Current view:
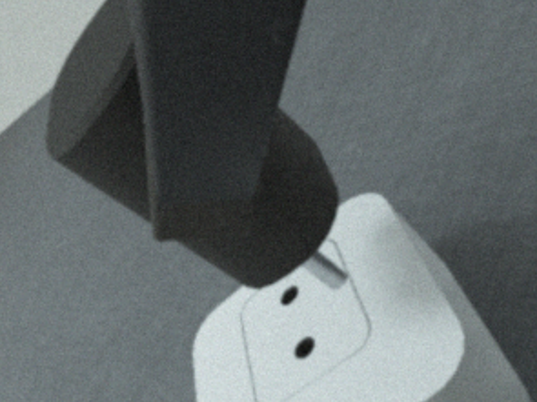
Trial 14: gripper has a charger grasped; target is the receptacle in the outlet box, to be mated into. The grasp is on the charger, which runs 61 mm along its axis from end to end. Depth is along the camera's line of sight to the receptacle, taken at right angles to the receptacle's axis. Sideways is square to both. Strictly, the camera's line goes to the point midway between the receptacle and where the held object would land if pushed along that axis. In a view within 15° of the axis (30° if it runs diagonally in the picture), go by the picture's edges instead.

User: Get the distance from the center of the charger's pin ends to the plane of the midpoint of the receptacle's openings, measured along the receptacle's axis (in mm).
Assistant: 11 mm
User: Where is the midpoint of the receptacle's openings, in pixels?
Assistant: x=296, y=320
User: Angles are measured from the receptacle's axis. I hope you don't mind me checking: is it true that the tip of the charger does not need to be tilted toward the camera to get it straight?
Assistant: No
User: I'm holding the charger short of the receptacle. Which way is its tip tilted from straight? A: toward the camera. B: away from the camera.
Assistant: B
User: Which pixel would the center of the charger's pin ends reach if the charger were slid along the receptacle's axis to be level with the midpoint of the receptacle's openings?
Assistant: x=358, y=279
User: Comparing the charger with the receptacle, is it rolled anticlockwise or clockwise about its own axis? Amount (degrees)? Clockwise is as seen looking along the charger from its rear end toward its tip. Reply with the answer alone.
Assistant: Clockwise, 2 degrees
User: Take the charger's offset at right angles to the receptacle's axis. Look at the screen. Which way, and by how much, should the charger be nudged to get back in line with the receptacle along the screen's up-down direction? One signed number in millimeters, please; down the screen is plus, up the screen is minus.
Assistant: +16 mm
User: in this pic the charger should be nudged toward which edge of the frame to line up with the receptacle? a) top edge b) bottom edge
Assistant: b
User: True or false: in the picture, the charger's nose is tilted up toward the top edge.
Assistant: True
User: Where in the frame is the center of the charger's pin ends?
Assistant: x=327, y=251
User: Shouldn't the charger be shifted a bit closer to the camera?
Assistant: No
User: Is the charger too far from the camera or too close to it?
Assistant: Too close to the camera, by 7 mm.
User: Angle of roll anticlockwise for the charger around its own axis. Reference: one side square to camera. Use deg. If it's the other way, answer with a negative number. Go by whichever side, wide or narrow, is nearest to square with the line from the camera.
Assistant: -19
